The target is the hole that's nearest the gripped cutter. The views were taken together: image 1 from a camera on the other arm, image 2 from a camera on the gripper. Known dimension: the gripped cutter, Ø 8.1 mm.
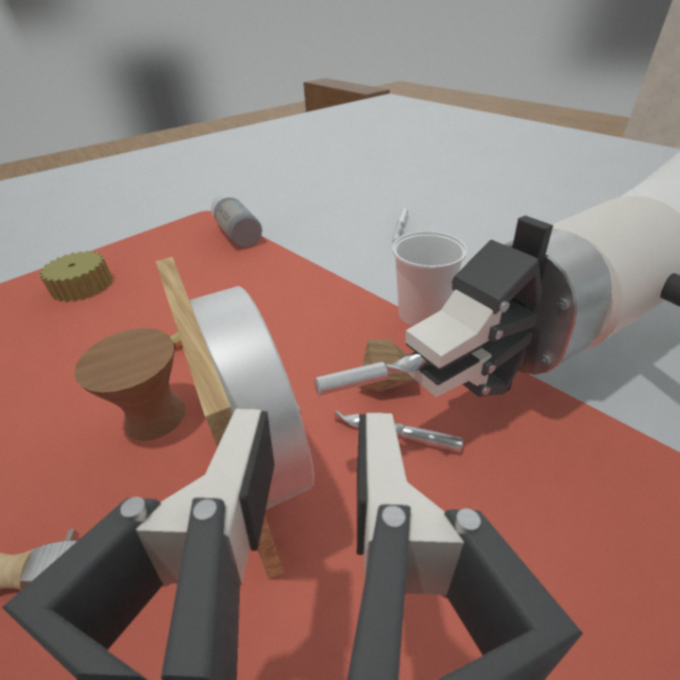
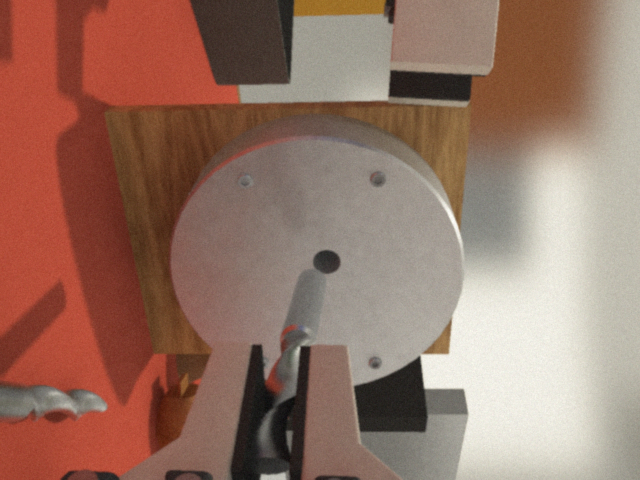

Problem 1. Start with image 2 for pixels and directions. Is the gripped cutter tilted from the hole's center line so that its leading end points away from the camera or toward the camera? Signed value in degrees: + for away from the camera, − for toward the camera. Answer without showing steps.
7.2

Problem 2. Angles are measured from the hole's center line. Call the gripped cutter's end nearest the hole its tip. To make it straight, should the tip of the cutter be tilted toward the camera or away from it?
The tip should be tilted 7.2° toward the camera.
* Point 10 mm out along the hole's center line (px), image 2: [325, 280]
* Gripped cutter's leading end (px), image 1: [316, 387]
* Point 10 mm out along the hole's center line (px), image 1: [297, 381]
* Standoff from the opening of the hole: 17 mm
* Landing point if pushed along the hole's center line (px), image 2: [315, 251]

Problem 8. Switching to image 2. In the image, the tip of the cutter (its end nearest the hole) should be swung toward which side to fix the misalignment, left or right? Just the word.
left

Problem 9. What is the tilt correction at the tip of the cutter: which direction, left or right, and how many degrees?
Left, 3.5°
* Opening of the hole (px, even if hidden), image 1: [275, 389]

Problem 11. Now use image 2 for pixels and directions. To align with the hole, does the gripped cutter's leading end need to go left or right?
Right

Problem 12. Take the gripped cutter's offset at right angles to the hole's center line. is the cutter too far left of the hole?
yes
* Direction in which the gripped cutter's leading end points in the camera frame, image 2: [0.09, -0.36, 0.93]

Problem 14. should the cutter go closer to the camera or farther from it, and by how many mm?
farther from the camera, 3 mm
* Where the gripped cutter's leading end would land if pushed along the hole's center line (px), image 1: [279, 401]
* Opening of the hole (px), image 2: [326, 262]
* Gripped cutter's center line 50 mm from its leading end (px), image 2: [285, 388]
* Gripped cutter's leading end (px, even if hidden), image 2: [312, 281]
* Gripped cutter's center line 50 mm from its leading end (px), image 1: [421, 361]

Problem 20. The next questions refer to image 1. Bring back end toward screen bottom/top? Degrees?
Toward screen top, 7.4°

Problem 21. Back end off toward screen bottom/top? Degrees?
Toward screen bottom, 7.4°
